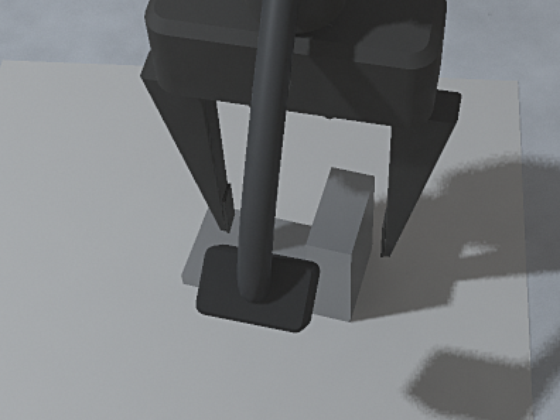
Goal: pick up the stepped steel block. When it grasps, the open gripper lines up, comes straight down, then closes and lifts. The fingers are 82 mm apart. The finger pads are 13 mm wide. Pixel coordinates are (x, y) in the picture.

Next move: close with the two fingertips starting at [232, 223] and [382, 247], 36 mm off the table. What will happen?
It's held firmly, and lifts cleanly.
